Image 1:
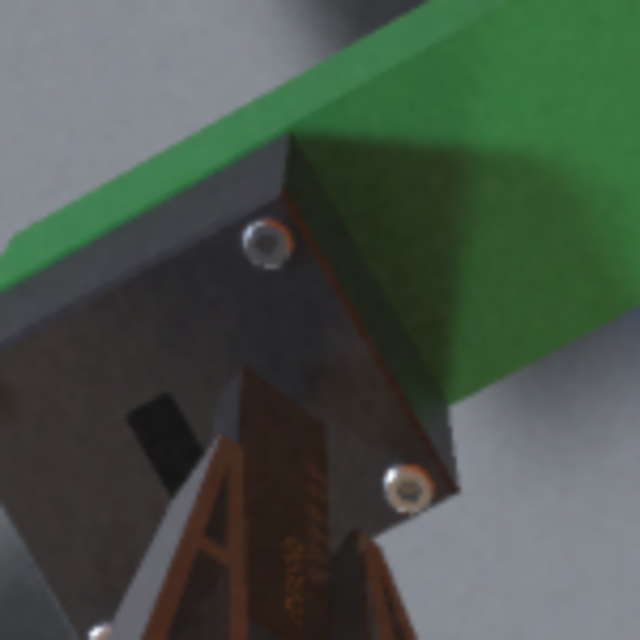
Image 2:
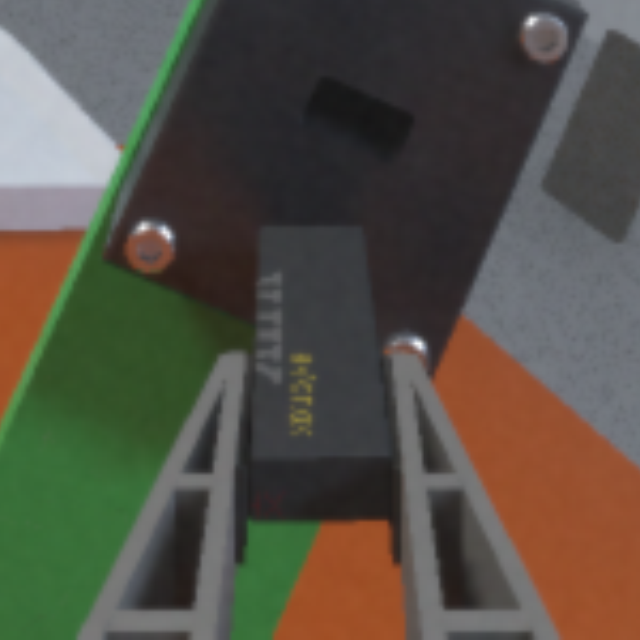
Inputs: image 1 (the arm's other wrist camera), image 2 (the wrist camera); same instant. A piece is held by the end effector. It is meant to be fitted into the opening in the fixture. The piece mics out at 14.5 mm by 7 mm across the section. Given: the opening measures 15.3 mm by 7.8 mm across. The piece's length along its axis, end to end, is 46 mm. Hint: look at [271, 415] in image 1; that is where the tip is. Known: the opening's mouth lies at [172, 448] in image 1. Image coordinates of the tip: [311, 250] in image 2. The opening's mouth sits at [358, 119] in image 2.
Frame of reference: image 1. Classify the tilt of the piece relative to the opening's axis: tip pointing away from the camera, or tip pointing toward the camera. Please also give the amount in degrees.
2° away
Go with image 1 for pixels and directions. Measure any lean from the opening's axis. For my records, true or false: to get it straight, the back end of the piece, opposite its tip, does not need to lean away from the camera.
False
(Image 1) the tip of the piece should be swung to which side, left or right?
right
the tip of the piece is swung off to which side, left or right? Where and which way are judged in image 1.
left
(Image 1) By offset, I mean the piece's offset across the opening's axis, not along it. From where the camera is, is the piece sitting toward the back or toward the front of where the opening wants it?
front
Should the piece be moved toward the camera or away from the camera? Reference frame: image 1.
away from the camera
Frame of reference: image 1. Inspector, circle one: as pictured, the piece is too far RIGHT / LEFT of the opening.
Right
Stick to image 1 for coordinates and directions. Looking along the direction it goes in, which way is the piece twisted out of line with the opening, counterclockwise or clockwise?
It's twisted 24° counterclockwise out of line.
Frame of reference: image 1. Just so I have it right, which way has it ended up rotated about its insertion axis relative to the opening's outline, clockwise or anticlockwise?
Anticlockwise
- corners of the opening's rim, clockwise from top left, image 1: [122, 415], [169, 390], [222, 482], [175, 507]
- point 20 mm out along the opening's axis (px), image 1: [149, 542]
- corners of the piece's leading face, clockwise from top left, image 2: [259, 225], [363, 224], [363, 274], [259, 276]
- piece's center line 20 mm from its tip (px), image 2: [314, 335]
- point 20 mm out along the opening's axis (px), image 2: [369, 177]
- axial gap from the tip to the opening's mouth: 0.56 cm
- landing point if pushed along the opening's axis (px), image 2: [309, 231]
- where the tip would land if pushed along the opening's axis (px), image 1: [274, 392]
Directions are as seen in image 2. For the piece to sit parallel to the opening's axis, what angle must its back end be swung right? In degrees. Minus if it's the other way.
1
